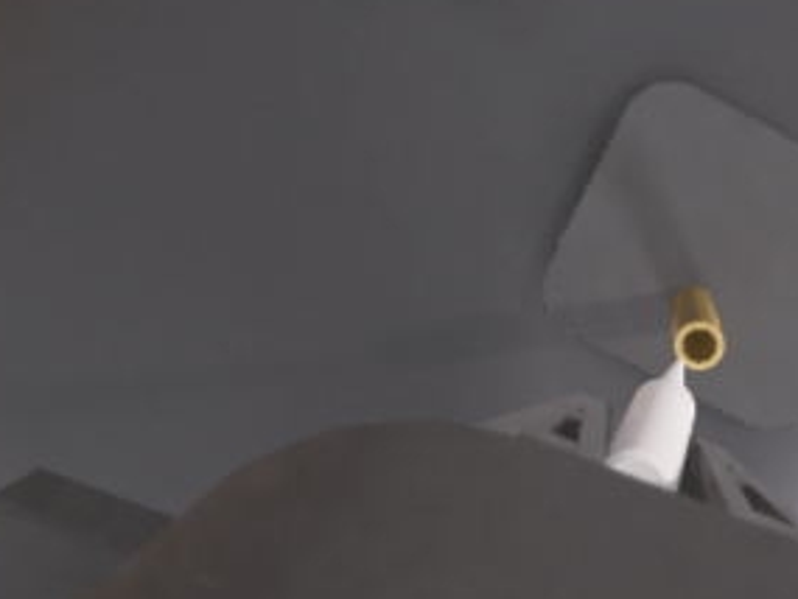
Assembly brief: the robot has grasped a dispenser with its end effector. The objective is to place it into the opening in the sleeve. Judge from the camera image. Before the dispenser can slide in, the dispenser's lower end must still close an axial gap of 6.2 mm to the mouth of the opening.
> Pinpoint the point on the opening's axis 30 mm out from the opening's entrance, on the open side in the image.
(706, 385)
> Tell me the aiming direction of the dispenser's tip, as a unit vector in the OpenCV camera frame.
[0.17, -0.28, 0.95]
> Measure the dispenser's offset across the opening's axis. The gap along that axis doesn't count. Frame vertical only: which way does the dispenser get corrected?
Toward the top
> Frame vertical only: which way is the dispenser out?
Toward the bottom
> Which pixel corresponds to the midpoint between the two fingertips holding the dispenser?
(644, 438)
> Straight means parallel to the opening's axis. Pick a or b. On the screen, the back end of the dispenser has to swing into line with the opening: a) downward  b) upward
a
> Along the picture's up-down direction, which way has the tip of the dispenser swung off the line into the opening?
Downward
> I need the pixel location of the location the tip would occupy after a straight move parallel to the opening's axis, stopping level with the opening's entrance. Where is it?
(678, 355)
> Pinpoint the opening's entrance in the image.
(699, 345)
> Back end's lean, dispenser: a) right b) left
b
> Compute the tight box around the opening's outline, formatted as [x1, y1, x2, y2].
[681, 328, 717, 363]
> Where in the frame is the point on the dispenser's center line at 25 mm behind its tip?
(669, 391)
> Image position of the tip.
(679, 362)
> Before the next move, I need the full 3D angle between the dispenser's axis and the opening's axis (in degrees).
6
